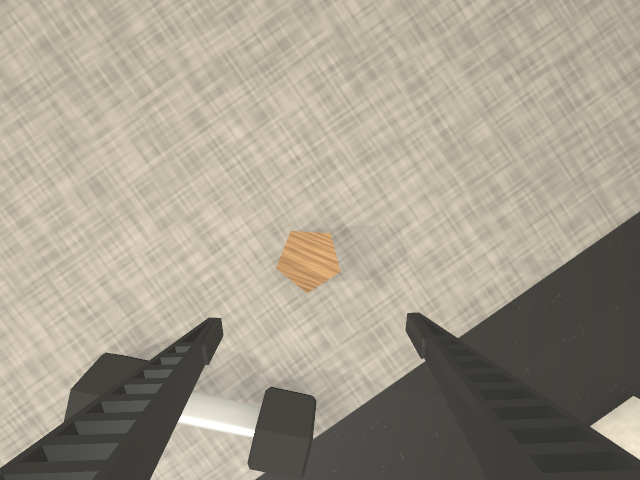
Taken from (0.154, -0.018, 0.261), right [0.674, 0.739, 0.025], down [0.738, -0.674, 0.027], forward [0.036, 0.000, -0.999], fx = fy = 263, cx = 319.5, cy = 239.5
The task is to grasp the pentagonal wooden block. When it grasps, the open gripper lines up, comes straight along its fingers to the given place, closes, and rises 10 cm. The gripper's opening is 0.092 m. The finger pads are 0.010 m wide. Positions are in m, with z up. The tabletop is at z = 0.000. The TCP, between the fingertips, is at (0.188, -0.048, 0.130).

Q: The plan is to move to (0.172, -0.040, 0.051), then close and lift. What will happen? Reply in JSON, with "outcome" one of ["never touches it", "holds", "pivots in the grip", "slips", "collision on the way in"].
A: {"outcome": "never touches it"}

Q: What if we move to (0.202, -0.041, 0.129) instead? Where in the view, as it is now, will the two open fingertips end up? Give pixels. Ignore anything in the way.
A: (252, 335) and (432, 330)

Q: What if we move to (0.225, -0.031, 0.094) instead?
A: (301, 329) and (443, 326)

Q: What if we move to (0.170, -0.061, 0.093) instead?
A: (207, 298) and (351, 294)

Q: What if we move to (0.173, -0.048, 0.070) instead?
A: (237, 282) and (363, 279)
